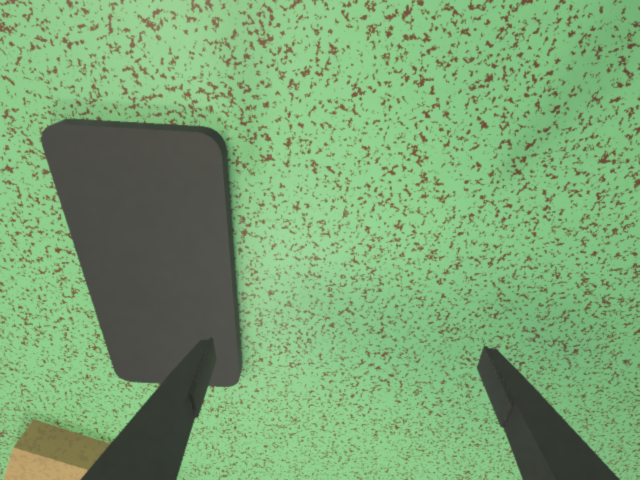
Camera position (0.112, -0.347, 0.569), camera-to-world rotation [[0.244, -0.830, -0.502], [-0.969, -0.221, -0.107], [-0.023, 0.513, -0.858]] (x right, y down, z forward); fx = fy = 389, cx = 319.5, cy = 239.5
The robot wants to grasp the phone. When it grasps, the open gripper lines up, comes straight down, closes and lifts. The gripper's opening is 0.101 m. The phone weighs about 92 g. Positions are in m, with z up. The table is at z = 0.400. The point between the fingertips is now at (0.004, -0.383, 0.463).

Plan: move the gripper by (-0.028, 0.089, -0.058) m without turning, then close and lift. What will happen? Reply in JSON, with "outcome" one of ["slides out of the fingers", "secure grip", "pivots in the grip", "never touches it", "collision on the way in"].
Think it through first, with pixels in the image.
Open fingertips: (67, 270) and (260, 275)
Their height above the table: 0.005 m
Way in: clear.
The fingers overlap it by 0.004 m from their tips.
Width at the pads: 0.076 m
Once gripped, the pads press on it head-on.
Weight: about 92 g
Center of mass: (161, 276), 0.003 m horizontally from the middle of where it's gripped
The pads can hold that.
Answer: {"outcome": "secure grip"}
